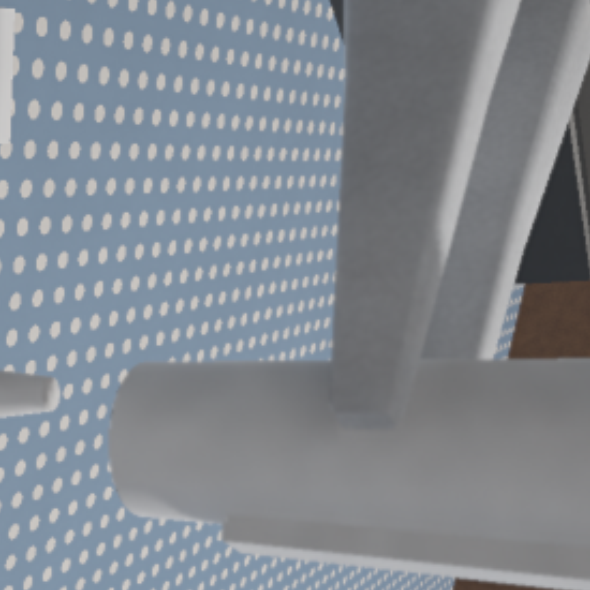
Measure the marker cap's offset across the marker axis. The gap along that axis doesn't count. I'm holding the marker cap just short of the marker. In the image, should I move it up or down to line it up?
up
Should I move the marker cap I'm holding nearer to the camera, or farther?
I should move it farther.
